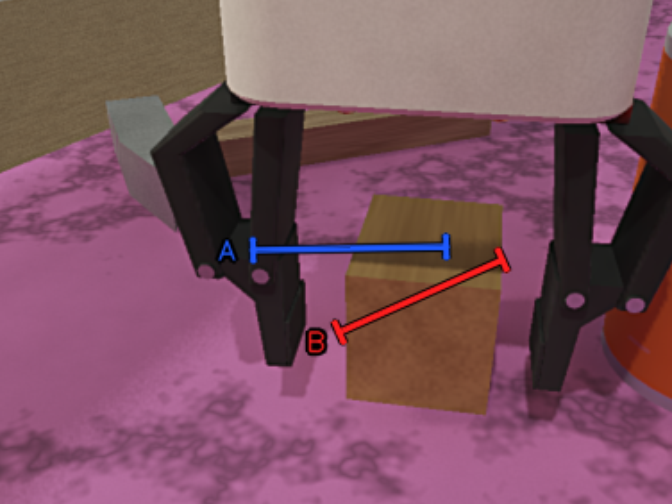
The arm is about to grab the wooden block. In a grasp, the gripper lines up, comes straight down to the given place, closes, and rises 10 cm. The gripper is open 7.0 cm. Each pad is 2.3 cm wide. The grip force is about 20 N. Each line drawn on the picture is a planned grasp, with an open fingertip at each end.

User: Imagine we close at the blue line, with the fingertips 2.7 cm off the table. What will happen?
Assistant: A finger hits the wooden block on the way in.
